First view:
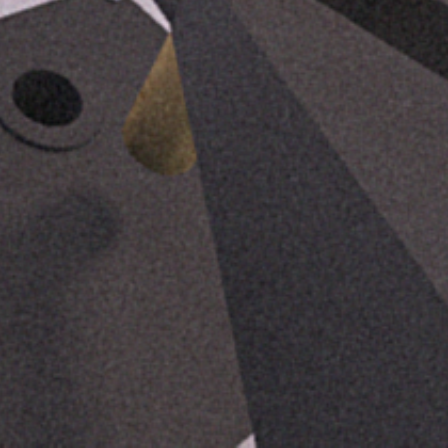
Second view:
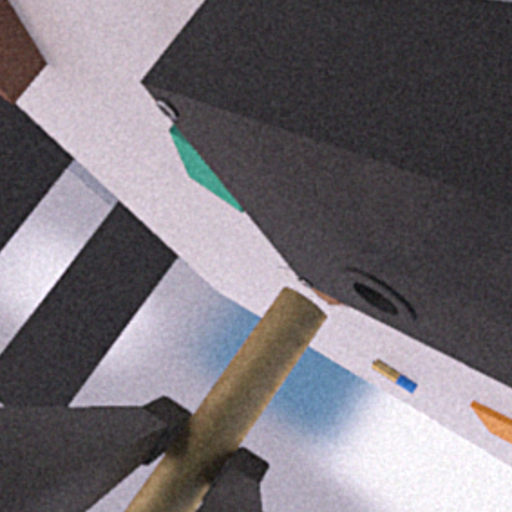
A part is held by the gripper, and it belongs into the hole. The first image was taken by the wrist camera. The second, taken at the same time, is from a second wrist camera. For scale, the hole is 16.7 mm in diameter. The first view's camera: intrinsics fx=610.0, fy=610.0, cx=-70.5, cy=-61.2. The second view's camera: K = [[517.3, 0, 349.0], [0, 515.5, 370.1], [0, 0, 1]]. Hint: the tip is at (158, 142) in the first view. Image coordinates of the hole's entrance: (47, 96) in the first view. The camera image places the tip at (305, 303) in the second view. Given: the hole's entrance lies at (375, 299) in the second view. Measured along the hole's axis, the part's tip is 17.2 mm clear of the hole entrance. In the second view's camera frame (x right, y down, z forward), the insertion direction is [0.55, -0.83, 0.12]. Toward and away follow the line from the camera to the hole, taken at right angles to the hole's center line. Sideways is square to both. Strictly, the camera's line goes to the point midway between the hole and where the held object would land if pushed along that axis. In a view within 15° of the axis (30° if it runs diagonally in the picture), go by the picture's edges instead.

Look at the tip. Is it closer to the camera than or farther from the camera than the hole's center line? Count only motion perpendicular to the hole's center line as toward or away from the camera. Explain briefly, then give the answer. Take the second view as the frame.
The second view: tip at (305, 303), hole at (375, 299)
The first view: tip at (158, 142), hole at (47, 96)
Let g be the gap along the axis, d the offset away from the second view's camera, and s the offset to the right in the second view
s ≈ -15.2 mm
In the second view it looks 10.5 mm out along the axis: 0.97 g + 0.26 d + 0.01 s = 10.5
In the first view it looks -0.6 mm out along the axis: 0.66 g + 0.71 d - 0.25 s = -0.6
Solving: g = 16.8 mm, d = -21.8 mm
Final answer: Closer

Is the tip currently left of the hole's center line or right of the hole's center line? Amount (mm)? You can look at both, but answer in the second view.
15.2 mm left
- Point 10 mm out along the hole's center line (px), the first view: (56, 68)
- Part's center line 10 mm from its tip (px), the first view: (176, 110)
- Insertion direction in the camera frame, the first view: [-0.10, 0.80, 0.60]
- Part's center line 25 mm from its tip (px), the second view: (247, 385)
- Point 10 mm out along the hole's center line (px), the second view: (357, 326)
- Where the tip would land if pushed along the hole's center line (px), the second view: (343, 248)
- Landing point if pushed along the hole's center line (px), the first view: (131, 192)

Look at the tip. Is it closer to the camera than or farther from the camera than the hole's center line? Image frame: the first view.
Closer
